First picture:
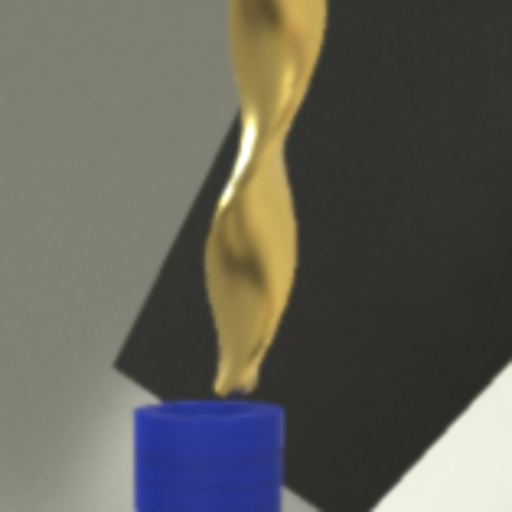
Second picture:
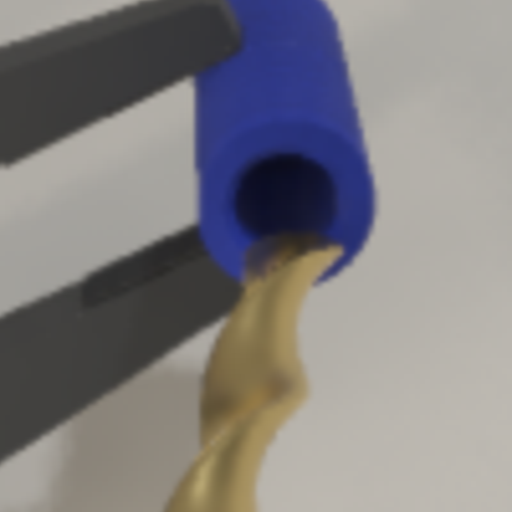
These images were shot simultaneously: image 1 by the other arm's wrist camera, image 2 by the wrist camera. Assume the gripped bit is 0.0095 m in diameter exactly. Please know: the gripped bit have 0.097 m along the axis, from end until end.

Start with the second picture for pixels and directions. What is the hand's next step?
Swing the gripped bit's tail end 12 deg right and 10 deg toward the camera, pivoting on its leading end. Shift the gripped bit 3.3 mm toward the camera. Then guide it straight in.
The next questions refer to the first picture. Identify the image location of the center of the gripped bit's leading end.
[236, 382]
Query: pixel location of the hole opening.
[207, 409]
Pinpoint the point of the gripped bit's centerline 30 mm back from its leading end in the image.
[267, 97]
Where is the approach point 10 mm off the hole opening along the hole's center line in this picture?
[207, 318]
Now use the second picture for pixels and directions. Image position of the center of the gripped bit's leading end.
[292, 252]
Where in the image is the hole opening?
[286, 207]
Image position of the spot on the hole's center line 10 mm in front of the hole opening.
[291, 245]
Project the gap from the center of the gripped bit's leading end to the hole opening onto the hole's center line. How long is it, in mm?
3.1 mm
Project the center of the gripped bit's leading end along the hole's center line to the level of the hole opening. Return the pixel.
[291, 240]
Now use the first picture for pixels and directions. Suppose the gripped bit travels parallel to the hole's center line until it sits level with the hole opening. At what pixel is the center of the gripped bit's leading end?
[236, 410]
